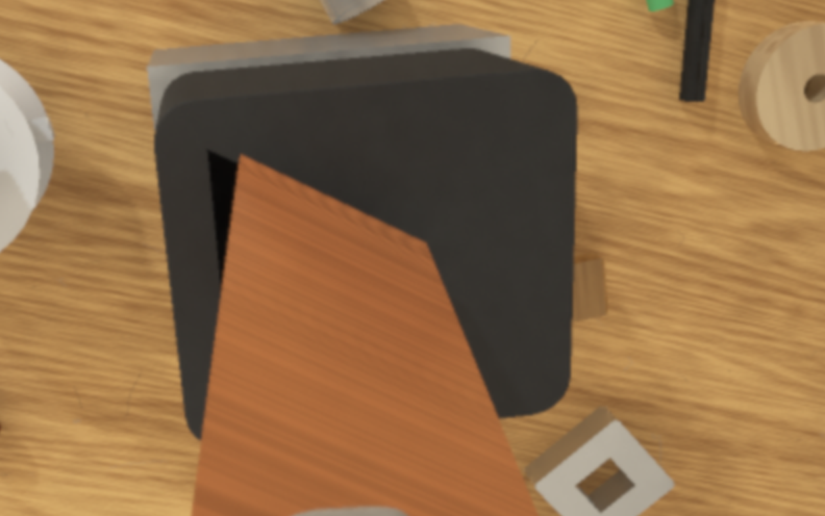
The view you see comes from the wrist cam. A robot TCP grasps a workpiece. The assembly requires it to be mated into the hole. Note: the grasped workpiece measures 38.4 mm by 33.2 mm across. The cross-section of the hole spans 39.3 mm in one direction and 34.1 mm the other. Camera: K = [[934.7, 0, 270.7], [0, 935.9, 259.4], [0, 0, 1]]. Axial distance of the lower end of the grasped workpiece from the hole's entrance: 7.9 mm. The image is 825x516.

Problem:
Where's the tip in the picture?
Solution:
(307, 250)
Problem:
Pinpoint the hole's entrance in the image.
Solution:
(274, 243)
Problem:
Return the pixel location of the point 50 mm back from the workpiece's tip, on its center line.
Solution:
(318, 382)
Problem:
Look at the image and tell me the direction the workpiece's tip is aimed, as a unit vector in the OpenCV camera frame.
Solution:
[0.01, -0.37, 0.93]
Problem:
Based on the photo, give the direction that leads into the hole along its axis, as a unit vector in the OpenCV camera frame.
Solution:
[-0.08, -0.30, 0.95]
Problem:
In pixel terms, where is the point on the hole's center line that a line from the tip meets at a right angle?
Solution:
(278, 255)
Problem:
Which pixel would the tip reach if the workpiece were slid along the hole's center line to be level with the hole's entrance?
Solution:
(302, 238)
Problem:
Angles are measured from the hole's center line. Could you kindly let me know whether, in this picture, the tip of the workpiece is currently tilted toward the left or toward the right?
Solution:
The tip is tilted toward the right.
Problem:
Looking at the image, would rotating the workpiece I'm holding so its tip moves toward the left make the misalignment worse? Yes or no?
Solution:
No
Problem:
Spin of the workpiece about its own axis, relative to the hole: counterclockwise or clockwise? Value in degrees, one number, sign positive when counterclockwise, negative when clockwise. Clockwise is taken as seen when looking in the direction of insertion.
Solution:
0
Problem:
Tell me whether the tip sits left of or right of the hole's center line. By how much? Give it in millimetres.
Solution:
Right, 5.4 mm
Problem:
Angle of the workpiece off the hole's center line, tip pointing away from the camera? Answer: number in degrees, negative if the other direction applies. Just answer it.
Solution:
-2
